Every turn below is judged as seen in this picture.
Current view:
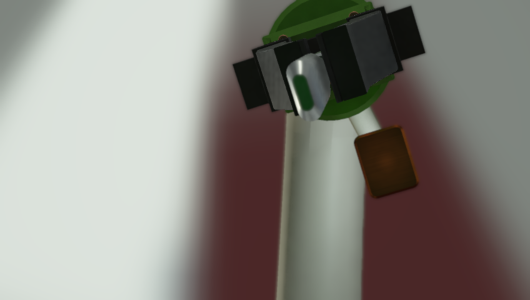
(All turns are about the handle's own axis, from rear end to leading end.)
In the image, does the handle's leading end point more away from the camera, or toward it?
toward
